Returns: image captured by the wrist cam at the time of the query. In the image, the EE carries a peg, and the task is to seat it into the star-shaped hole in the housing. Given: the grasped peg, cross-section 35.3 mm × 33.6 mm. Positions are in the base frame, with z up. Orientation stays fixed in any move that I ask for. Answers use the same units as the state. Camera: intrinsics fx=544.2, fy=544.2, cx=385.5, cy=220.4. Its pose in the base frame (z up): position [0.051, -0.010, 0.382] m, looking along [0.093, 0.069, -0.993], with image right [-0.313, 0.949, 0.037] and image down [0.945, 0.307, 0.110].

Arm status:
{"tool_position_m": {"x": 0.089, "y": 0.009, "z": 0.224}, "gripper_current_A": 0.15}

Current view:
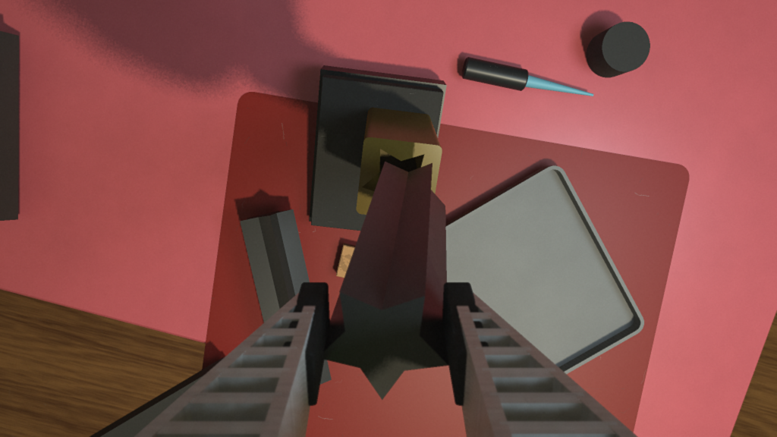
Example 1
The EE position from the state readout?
{"x": 0.089, "y": 0.009, "z": 0.224}
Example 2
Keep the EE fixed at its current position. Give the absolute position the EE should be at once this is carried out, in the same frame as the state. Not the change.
{"x": 0.089, "y": 0.009, "z": 0.224}
